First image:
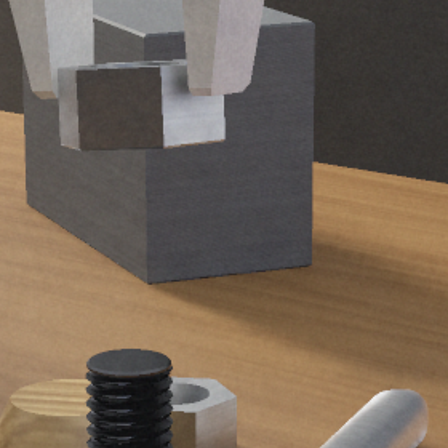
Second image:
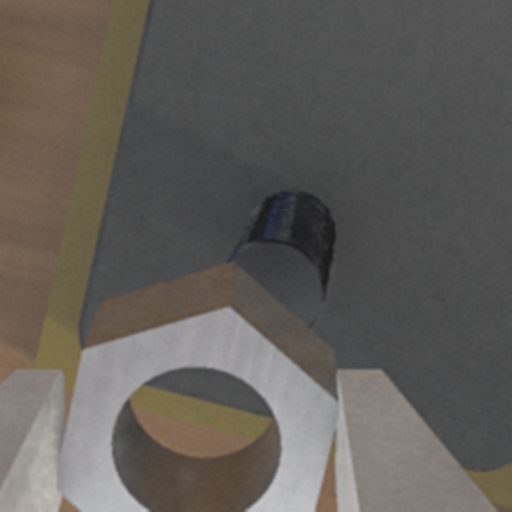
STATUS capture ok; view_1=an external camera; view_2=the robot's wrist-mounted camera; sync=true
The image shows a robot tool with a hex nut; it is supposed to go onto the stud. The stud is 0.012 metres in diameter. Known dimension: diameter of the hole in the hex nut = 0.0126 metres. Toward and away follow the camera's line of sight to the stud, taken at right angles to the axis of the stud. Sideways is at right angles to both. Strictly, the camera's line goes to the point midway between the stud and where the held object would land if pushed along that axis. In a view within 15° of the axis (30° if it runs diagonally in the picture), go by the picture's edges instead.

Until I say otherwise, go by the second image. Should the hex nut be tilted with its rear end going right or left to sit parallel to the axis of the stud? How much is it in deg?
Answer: 7 deg left

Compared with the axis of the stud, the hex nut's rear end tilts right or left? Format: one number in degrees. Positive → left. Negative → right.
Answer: -7

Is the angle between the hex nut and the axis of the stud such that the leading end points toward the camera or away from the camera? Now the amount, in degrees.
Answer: 3 deg toward
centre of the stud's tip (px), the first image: (128, 360)
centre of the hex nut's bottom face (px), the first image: (142, 143)
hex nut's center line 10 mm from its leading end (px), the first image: (138, 66)
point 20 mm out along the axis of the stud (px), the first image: (126, 215)
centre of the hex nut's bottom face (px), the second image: (204, 386)
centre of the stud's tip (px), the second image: (271, 292)
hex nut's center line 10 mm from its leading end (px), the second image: (196, 445)
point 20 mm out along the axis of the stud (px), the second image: (249, 350)
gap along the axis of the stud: 29.9 mm
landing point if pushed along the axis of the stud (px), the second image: (247, 290)
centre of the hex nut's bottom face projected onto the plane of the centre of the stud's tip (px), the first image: (144, 363)
